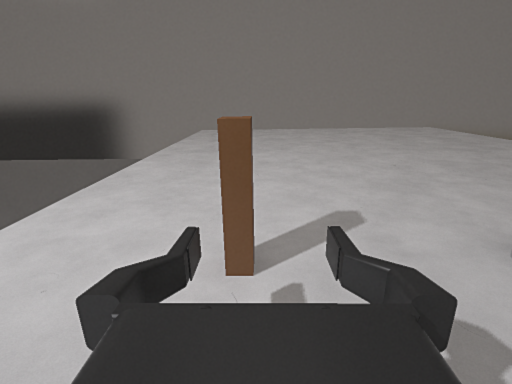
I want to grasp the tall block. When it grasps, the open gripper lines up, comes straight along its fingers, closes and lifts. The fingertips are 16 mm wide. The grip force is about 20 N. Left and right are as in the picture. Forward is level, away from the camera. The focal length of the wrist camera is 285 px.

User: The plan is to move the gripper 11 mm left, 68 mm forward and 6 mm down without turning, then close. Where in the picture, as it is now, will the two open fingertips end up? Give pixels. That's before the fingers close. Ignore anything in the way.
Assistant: [203, 206] and [289, 205]

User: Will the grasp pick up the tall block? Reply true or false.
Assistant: true

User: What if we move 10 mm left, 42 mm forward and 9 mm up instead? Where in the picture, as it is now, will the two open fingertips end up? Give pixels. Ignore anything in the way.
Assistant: [195, 197] and [294, 196]

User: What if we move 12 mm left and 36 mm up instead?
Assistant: [169, 172] and [305, 171]

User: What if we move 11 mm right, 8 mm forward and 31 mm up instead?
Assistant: [220, 177] and [347, 176]

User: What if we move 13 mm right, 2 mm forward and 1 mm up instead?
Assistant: [227, 237] and [352, 236]

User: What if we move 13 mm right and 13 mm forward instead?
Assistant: [228, 229] and [344, 229]

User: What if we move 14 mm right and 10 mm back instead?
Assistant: [226, 251] and [361, 250]

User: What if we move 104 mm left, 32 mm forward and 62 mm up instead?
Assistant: [10, 113] and [125, 111]

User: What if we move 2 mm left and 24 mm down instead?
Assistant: [199, 282] and [319, 282]
